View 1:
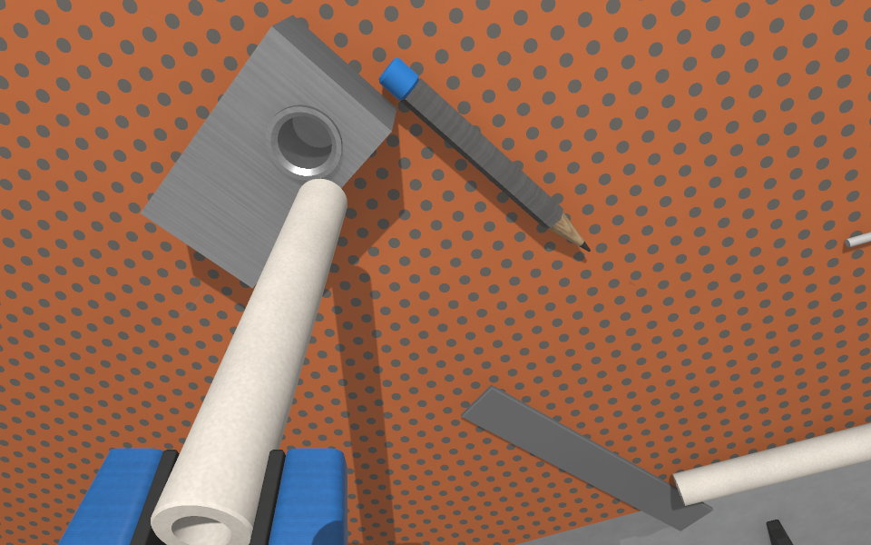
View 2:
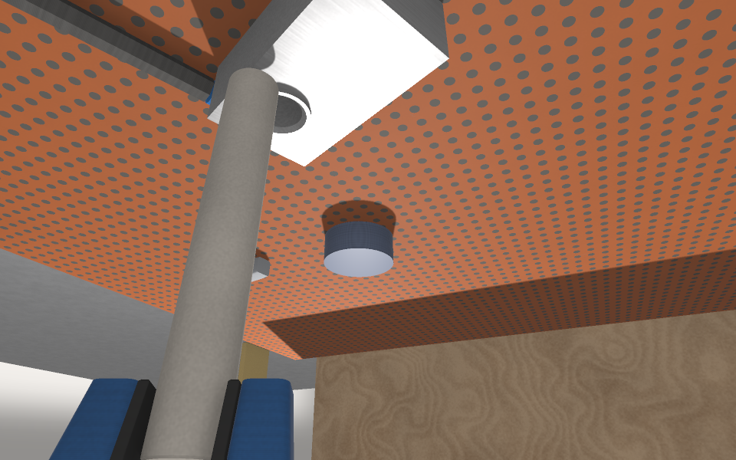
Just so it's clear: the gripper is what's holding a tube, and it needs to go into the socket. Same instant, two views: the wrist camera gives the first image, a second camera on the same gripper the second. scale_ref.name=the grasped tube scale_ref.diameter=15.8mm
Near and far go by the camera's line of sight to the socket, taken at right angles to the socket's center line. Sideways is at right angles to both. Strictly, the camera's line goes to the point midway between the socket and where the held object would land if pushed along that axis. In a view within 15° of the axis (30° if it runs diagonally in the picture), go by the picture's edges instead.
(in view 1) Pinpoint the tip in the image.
(322, 201)

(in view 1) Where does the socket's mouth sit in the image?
(303, 144)

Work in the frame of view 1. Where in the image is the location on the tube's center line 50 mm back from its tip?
(286, 299)

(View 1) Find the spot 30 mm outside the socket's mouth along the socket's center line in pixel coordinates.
(280, 181)

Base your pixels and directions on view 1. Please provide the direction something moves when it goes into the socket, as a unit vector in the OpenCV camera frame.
[0.00, -0.52, 0.86]

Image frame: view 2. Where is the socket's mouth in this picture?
(278, 115)

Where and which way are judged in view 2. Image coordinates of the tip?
(253, 88)

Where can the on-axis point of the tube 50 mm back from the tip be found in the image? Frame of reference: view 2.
(229, 216)

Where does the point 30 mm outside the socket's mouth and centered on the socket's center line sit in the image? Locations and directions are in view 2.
(270, 184)

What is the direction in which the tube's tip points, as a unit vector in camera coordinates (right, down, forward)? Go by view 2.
[0.00, -0.84, 0.54]

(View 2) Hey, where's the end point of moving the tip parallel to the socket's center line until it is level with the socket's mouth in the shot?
(255, 79)

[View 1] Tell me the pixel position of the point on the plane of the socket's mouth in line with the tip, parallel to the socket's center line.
(324, 196)

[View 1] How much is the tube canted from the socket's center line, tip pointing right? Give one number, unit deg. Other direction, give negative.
-2.0

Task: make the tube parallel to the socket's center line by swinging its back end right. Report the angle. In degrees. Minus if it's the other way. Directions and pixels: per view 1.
-2.0

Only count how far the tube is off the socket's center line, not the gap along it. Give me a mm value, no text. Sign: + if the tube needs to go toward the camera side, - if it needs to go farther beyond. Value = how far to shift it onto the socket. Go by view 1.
12.1

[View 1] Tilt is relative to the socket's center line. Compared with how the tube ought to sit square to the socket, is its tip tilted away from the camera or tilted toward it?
Toward it

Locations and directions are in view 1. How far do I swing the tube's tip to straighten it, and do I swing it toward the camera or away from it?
3.7°, away from the camera

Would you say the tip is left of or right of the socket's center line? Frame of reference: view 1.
right

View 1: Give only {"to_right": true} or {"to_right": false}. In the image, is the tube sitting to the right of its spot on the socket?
{"to_right": true}

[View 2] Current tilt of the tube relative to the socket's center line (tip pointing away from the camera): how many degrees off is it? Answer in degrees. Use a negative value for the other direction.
4.1

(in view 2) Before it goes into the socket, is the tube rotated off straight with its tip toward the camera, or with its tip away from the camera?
It's rotated with its tip away from the camera.
